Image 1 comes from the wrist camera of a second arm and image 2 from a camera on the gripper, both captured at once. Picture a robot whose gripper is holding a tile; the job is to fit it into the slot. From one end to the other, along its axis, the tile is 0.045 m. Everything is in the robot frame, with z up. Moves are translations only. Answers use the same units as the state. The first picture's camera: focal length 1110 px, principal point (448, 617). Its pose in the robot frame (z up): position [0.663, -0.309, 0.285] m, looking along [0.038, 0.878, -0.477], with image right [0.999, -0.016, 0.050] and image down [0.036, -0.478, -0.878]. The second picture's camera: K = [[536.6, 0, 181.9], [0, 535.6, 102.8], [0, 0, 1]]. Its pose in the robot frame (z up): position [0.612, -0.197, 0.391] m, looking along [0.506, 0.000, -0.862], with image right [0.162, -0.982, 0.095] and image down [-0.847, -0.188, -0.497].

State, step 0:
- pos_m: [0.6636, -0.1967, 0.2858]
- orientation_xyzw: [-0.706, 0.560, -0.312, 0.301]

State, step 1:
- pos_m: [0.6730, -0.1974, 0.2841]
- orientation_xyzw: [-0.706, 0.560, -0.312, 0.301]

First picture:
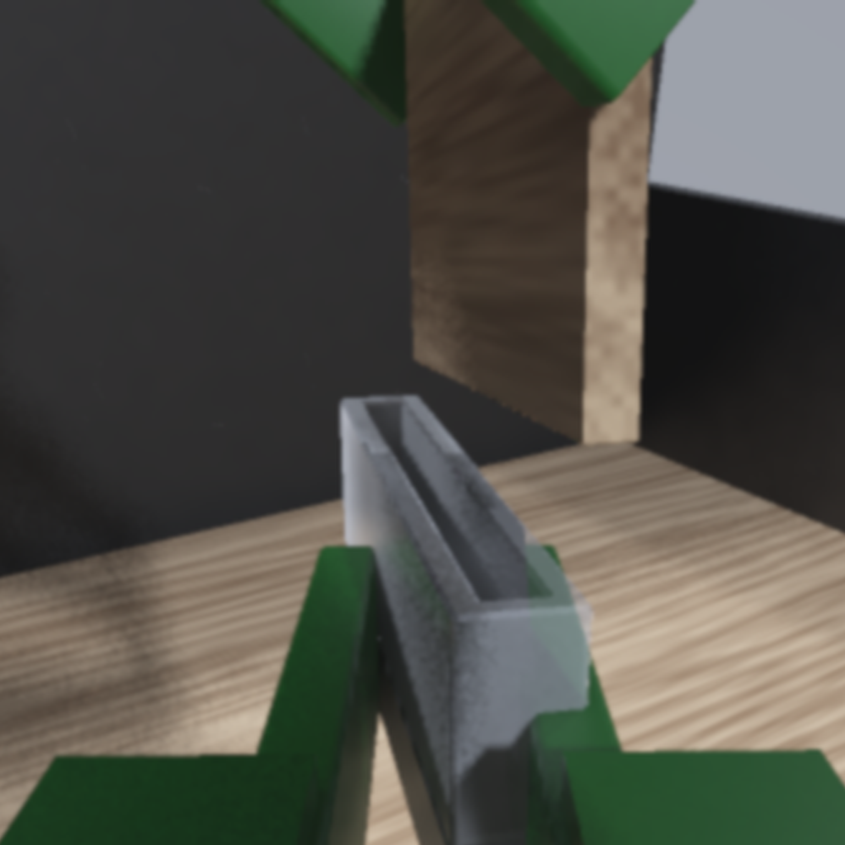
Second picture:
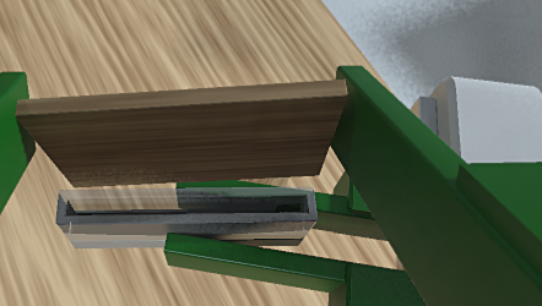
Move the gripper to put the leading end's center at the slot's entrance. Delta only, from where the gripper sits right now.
[-0.0057, 0.0004, -0.0088]
